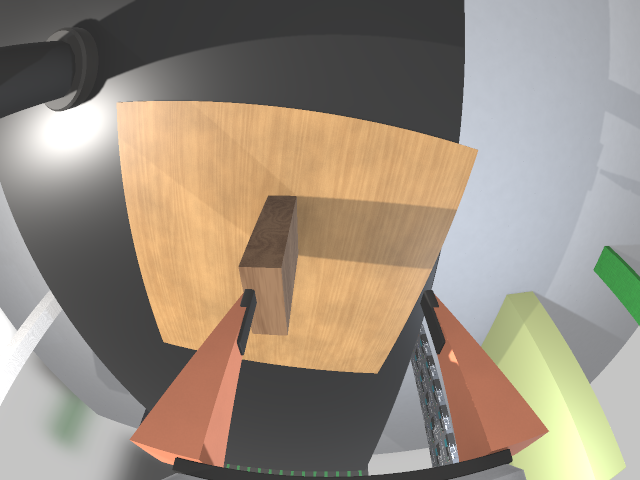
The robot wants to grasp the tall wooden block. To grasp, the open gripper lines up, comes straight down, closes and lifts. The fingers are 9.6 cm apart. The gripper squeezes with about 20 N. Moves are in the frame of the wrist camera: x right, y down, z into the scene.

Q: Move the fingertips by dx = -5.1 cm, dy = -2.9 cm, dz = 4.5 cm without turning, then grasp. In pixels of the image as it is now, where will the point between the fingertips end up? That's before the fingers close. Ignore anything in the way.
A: (264, 245)

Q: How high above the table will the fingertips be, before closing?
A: 7.3 cm

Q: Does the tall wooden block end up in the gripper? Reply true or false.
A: true
